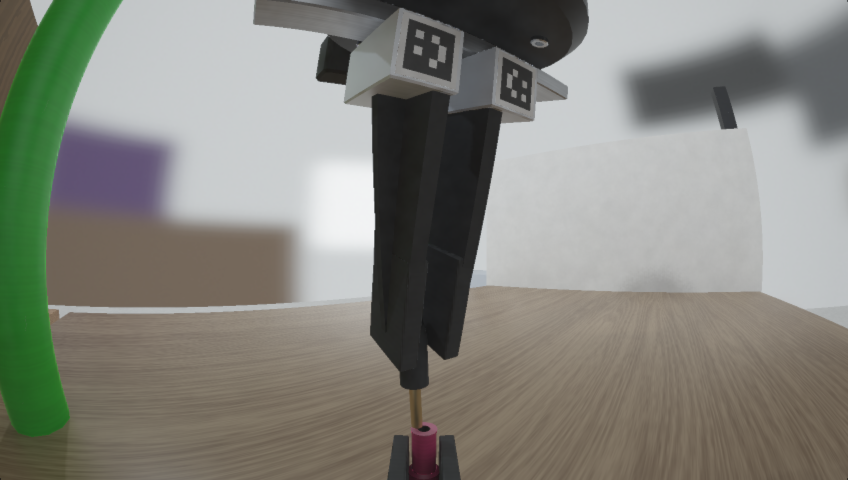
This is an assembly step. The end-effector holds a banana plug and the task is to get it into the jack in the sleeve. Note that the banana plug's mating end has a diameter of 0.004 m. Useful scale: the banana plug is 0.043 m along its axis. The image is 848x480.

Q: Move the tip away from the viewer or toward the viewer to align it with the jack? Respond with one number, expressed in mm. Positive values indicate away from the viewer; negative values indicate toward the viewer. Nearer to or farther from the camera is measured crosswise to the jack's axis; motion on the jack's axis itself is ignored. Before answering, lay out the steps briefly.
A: Tip at [417, 426], jack at [423, 428]
Gap along the axis ≈ 1.1 mm
Pushed straight in, it lands at [417, 429]
Its miss has a component of 0.4 px toward the viewer
Scale that way ≈ 1.44 px/mm
Offset = 0.4 / 1.44 = 0.3 mm
=> 0.3
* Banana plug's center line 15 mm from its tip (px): [414, 391]
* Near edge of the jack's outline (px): [424, 432]
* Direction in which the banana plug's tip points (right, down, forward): [0.04, 1.00, -0.02]
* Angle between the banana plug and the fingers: 16°
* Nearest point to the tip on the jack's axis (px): [423, 426]
